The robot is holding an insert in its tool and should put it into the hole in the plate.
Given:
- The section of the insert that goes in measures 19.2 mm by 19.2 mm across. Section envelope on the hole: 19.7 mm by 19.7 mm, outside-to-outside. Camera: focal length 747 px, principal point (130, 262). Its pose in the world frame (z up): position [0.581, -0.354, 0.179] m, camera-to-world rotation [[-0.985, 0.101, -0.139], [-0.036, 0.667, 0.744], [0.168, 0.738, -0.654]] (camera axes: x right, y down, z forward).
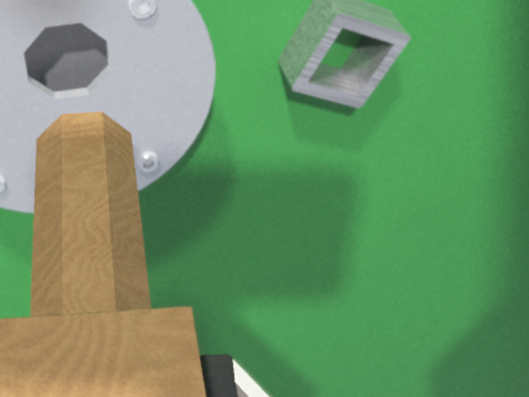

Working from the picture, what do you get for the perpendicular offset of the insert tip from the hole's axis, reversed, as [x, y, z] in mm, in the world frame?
[0.0, 0.1, 0.0]
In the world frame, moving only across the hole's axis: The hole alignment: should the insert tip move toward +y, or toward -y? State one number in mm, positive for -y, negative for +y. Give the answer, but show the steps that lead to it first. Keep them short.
Move to the right ≈ 0.0 mm, along [-0.99, -0.15, 0.00]
Move away from the viewer ≈ 0.1 mm, along [-0.15, 0.99, 0.00]
y: 0.0 × -0.15 + 0.1 × 0.99 = 0.1 mm
=> -0.1
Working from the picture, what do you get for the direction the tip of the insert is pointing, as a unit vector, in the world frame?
[-0.10, 0.04, -0.99]
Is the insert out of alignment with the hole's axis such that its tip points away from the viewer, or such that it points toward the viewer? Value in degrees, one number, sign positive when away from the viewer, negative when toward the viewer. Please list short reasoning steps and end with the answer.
If it were straight, the insert would be seen about 40° from end-on
It's seen about 37° from end-on
Its tail end leans 40 - 37 = 3° toward the viewer, so its tip points away from the viewer
=> 3
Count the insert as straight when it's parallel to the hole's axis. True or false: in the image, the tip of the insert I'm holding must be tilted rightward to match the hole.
False
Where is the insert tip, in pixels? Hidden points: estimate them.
(85, 148)
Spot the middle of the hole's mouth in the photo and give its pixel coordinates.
(67, 62)
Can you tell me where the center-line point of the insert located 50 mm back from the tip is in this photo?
(92, 338)
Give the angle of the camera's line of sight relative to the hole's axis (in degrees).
34 degrees
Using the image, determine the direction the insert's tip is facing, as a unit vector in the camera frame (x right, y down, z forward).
[-0.07, -0.72, 0.69]
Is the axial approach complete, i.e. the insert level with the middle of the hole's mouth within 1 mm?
No
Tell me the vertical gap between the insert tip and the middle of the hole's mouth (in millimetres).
31.9 mm
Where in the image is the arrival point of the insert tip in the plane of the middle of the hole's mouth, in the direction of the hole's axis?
(67, 62)
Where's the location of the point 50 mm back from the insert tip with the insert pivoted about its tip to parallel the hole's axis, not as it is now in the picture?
(124, 344)
